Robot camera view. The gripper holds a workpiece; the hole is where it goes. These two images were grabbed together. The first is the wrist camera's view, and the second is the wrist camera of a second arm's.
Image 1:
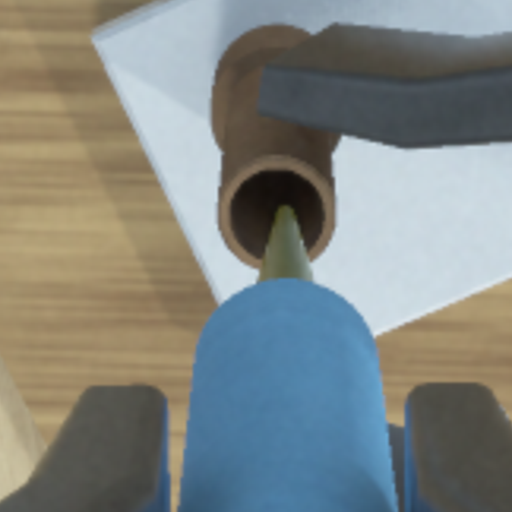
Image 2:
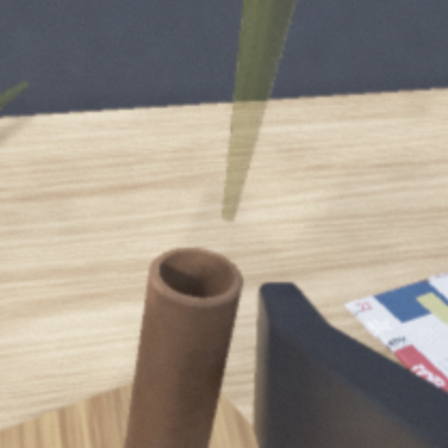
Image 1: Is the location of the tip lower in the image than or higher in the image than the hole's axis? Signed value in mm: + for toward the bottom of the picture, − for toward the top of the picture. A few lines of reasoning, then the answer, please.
Tip at x=285, y=214, hole at x=276, y=215
Gap along the axis ≈ 9.1 mm
Pushed straight in, it lands at x=285, y=191
Its miss has a component of 24.1 px toward the top of the picture
Scale that way ≈ 9.93 px/mm
Offset = 24.1 / 9.93 = 2.4 mm
Answer: -2.4
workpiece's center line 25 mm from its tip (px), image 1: x=285, y=285
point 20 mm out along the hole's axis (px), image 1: x=276, y=269
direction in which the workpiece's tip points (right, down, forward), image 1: [-0.02, -0.35, 0.94]
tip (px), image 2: x=228, y=217
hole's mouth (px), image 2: x=196, y=273
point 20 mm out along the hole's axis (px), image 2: x=221, y=134
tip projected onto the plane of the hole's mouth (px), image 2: x=216, y=277
